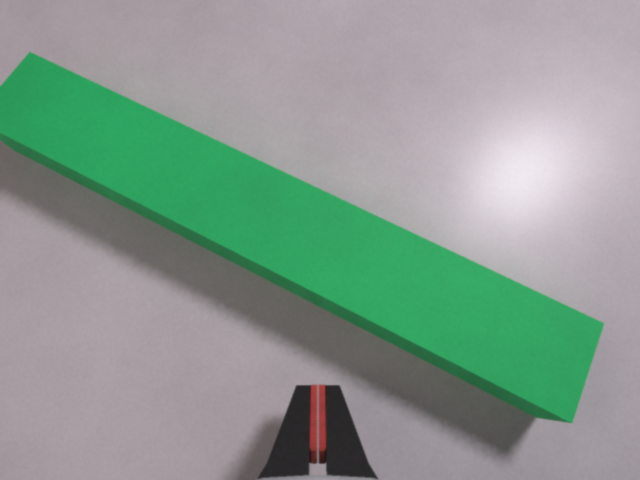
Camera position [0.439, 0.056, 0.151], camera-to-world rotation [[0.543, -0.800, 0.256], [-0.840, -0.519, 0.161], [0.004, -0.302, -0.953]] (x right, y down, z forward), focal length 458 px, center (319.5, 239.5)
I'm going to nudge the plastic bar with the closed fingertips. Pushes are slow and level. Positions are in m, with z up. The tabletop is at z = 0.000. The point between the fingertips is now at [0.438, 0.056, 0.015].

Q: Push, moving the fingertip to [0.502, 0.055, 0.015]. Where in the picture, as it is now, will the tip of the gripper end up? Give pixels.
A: [430, 212]

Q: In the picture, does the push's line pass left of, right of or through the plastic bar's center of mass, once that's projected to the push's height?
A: Right of it

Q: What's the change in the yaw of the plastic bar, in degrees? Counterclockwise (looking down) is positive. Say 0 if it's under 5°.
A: 23
